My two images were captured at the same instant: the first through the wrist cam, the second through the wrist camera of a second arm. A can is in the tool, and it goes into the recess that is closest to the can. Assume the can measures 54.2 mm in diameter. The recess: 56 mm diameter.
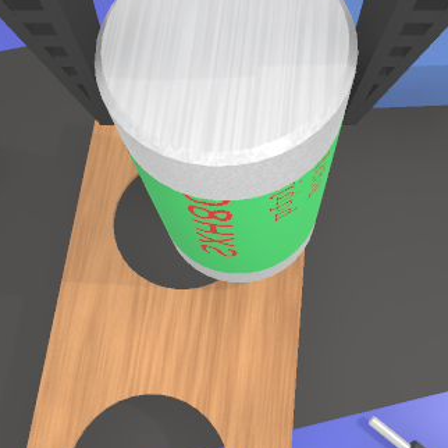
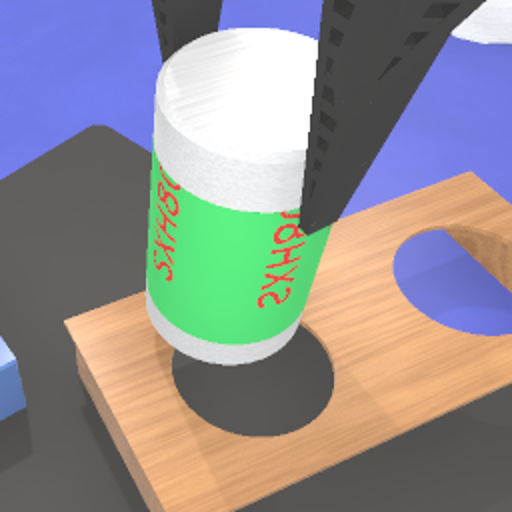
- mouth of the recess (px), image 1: (184, 219)
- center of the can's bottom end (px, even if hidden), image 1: (240, 212)
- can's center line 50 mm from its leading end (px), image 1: (233, 143)
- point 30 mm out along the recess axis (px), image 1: (177, 186)
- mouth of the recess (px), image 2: (252, 366)
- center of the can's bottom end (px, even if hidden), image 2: (222, 302)
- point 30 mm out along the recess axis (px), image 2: (262, 310)
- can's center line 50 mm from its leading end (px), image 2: (241, 200)
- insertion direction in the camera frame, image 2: [0.03, 0.64, 0.77]
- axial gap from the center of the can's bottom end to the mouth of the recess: 11.3 mm
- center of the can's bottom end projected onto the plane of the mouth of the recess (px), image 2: (219, 322)
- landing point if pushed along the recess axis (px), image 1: (240, 224)
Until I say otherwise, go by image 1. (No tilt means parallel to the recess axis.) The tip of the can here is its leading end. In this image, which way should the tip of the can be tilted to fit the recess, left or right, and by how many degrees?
Left, 3.5 degrees
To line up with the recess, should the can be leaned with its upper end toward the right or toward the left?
Its upper end should be leaned toward the right.
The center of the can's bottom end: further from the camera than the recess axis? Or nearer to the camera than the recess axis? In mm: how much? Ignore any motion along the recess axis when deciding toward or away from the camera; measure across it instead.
nearer, 3.6 mm
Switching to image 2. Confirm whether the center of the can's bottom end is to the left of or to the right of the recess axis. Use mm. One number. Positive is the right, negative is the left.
-13.5
